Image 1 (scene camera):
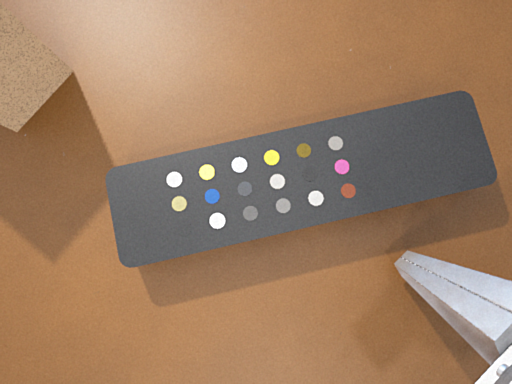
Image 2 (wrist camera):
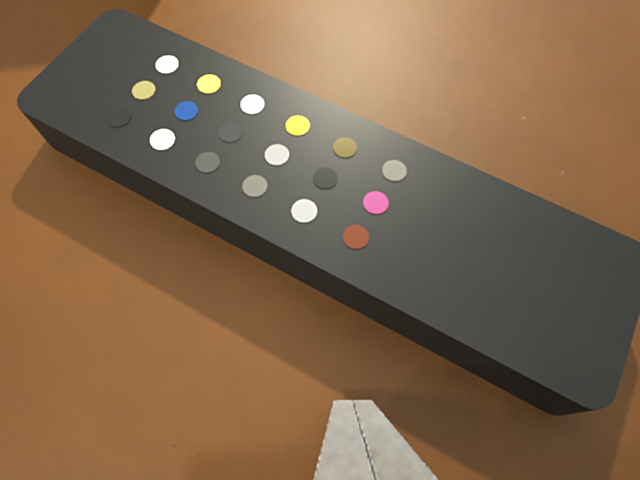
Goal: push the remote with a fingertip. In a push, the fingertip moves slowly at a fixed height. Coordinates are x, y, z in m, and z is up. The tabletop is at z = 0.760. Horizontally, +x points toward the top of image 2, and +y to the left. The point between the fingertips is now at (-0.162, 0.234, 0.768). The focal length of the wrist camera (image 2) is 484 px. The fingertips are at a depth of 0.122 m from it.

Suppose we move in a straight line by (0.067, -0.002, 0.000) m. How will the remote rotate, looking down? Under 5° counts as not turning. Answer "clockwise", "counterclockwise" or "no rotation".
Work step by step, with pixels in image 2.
The push goes from (352, 419) to (354, 189).
In image 2, it goes mostly up.
The center of mass is at (313, 189).
The push's line passes right of the center of mass.
Pushing up, right of the center of mass, turns it counterclockwise.
Answer: counterclockwise
